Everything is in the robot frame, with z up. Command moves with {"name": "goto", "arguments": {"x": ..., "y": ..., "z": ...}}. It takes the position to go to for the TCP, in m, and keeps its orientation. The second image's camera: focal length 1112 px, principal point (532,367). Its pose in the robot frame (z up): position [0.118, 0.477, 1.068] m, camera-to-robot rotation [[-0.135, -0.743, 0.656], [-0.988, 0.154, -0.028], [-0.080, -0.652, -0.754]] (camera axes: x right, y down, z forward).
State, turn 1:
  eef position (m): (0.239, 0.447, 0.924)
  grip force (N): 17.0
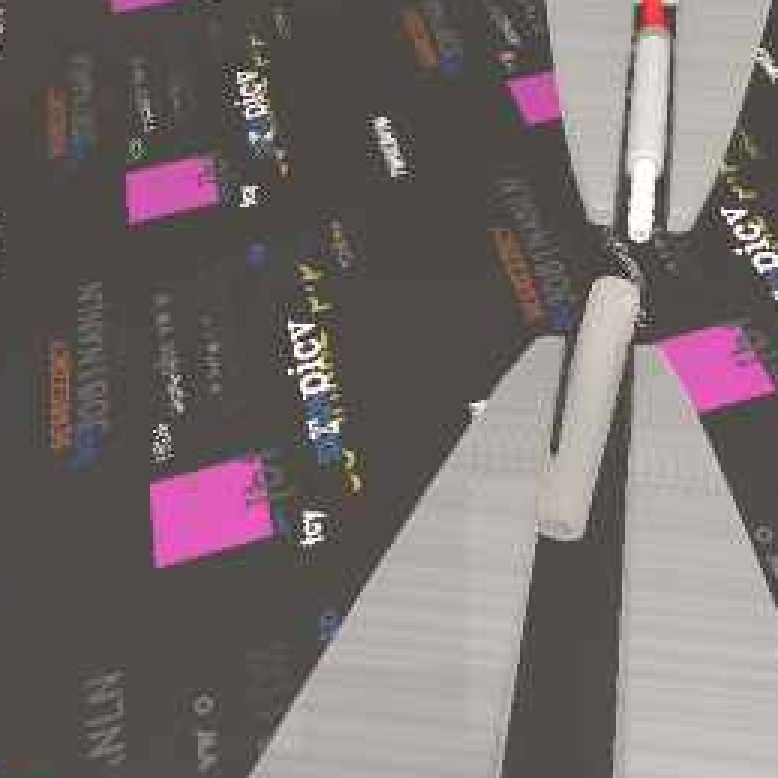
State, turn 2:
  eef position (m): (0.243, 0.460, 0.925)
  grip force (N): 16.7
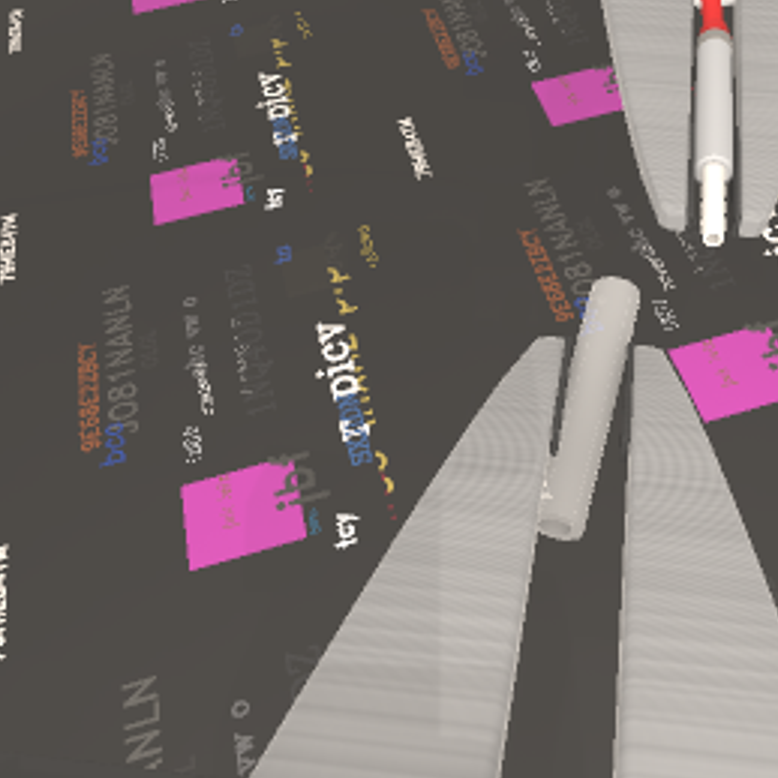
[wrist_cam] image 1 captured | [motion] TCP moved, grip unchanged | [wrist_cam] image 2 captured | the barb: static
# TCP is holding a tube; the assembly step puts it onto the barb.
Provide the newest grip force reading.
16.7 N

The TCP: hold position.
{"name": "goto", "arguments": {"x": 0.243, "y": 0.460, "z": 0.925}}

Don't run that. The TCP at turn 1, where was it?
(0.239, 0.447, 0.924)
